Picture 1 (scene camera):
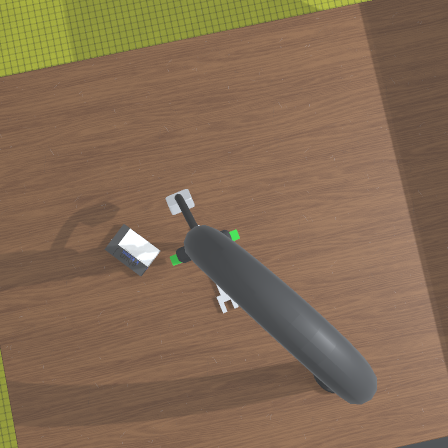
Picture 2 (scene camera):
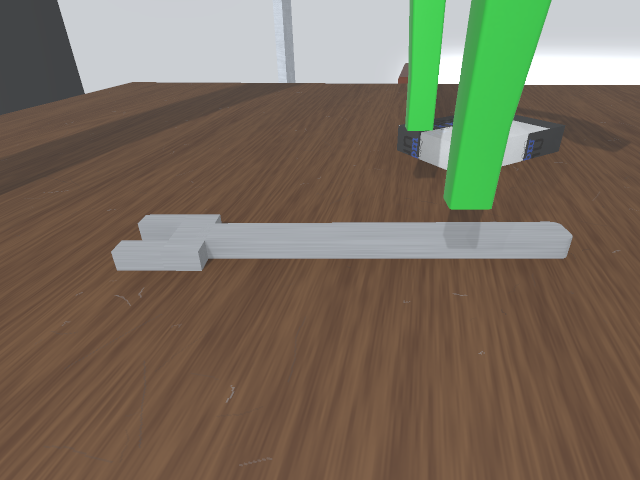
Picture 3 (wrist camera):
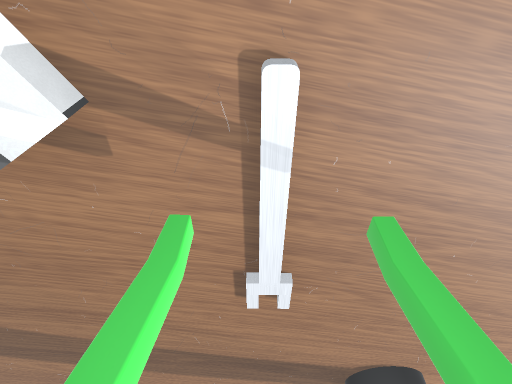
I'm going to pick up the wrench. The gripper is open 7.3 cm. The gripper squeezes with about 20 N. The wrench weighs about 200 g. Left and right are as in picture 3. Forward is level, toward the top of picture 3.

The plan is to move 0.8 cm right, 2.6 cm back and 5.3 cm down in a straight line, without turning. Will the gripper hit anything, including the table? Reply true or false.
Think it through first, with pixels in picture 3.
Path of the gripper's tip: (280, 225) to (286, 193)
Height above the table: 4.0 cm to -1.3 cm
After 4.6 cm, a finger hits the table at (352, 192).
Answer: true
